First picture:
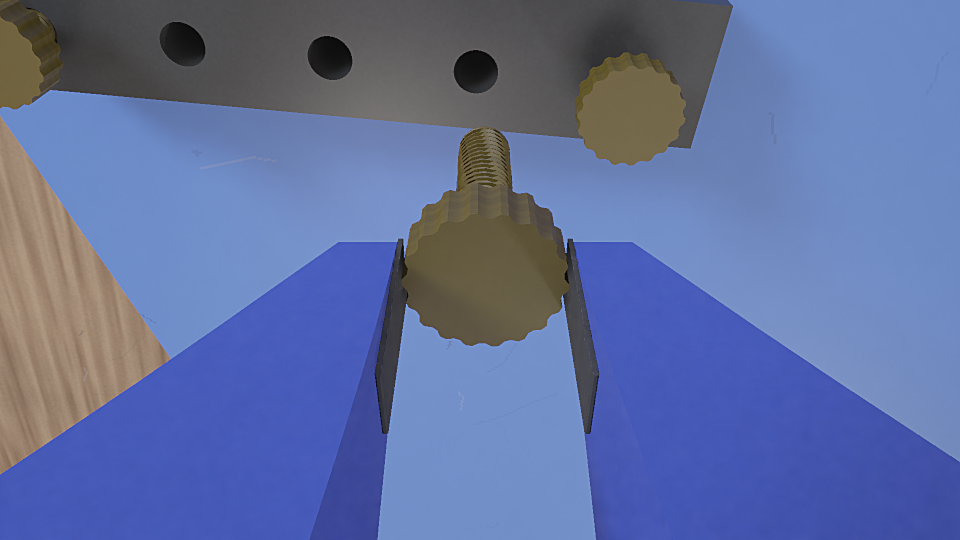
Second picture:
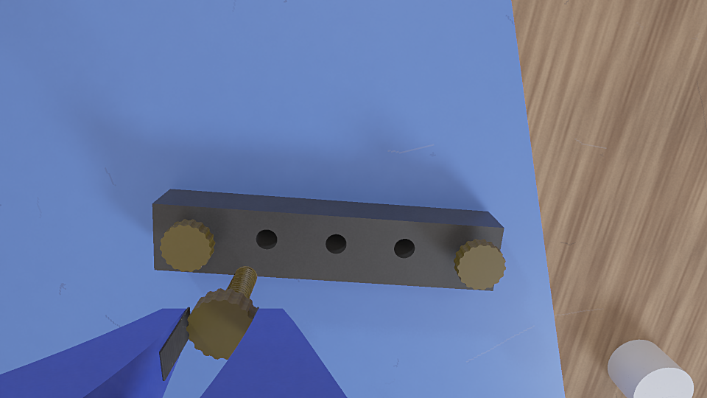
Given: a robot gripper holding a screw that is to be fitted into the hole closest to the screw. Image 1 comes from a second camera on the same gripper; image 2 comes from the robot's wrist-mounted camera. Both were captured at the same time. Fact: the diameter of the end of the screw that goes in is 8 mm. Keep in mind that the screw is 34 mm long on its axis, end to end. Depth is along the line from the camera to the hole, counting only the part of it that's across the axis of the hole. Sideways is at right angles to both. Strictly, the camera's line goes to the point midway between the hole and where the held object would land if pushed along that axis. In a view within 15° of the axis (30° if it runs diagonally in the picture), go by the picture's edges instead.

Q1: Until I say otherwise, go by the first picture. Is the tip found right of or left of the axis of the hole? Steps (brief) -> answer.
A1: Tip at (484, 148), hole at (475, 72)
Gap along the axis ≈ 33.6 mm
Pushed straight in, it lands at (488, 69)
Its miss has a component of 12.8 px right
Scale that way ≈ 5.12 px/mm
Offset = 12.8 / 5.12 = 2.5 mm
Final answer: Right

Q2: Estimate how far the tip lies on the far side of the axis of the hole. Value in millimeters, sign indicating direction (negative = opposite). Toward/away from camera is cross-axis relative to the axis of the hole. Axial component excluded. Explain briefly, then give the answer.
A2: The first picture: tip at (484, 148), hole at (475, 72)
The second picture: tip at (246, 276), hole at (266, 239)
Let g be the gap along the axis, d the offset away from the first picture's camera, and s the offset to the right in the first picture
s ≈ 2.5 mm
In the first picture it looks 11.2 mm out along the axis: 0.36 g + 0.93 d - 0.02 s = 11.2
In the second picture it looks 14.1 mm out along the axis: 0.38 g - 0.88 d + 0.27 s = 14.1
Solving: g = 33.4 mm, d = -0.8 mm
Final answer: -0.8
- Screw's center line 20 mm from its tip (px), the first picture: (484, 217)
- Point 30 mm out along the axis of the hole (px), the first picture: (468, 141)
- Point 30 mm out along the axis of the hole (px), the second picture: (255, 270)
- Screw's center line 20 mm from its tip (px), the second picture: (232, 304)
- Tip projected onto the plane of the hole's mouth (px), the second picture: (260, 240)
